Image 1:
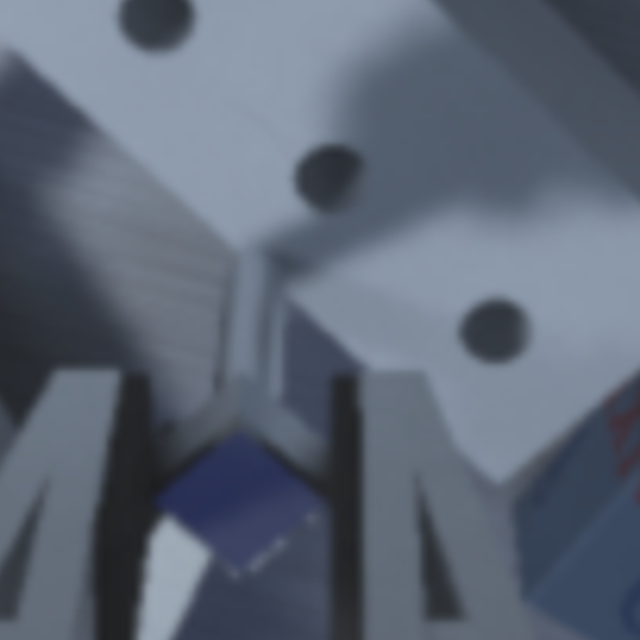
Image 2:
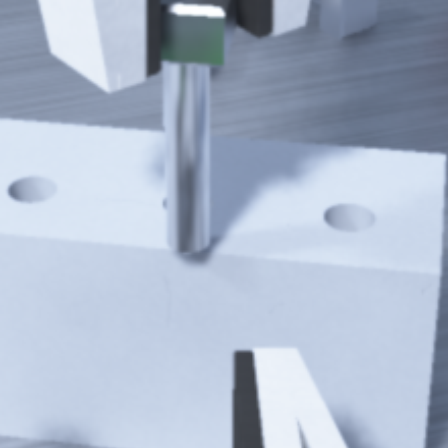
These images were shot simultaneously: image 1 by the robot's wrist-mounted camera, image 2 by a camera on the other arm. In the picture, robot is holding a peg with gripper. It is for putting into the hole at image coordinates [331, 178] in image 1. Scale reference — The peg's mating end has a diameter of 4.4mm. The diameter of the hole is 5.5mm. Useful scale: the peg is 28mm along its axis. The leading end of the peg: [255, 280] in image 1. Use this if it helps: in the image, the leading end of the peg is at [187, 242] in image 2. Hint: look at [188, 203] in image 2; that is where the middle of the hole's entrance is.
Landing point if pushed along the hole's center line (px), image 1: [255, 272]
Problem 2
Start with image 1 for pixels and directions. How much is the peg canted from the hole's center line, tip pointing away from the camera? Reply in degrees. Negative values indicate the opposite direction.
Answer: 0
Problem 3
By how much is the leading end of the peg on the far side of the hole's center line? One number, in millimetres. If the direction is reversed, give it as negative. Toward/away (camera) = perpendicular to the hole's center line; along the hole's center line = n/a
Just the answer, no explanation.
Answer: 8
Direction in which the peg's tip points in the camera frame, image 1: [0.00, -0.37, 0.93]
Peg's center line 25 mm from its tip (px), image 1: [241, 471]
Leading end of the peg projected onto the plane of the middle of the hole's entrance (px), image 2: [188, 252]
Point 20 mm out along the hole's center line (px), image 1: [330, 315]
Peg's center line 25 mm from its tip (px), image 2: [186, 21]
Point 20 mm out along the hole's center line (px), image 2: [187, 36]
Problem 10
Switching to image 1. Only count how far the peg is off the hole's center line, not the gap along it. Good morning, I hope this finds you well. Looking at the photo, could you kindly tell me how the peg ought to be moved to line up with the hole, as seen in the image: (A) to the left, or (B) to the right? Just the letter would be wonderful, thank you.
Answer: B
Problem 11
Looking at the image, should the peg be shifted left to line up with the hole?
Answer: No
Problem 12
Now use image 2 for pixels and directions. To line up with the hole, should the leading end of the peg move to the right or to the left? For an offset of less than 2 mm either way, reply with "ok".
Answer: ok
